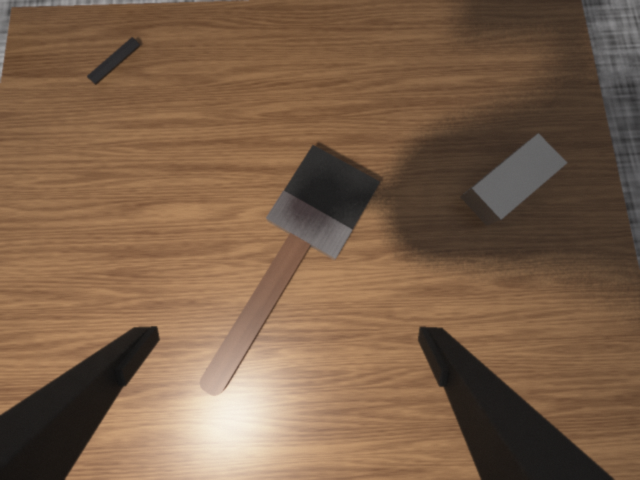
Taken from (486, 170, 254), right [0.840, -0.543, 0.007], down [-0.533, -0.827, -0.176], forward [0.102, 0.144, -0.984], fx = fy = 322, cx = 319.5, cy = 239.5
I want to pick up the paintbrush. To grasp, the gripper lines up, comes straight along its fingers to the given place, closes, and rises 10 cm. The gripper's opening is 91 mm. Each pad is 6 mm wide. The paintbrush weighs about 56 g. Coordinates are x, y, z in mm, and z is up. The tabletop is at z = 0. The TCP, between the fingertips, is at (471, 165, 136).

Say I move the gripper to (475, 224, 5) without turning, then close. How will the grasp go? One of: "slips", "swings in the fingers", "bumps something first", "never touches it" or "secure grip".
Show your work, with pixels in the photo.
Open fingertips: (208, 246) and (325, 246)
Their height above the table: 5 mm
Way in: a finger hits the paintbrush at (328, 254).
Answer: bumps something first

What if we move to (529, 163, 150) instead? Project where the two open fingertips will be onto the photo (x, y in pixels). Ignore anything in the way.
(299, 243) and (575, 244)

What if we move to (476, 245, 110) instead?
(114, 173) and (309, 174)

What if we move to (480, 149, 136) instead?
(204, 359) and (466, 359)
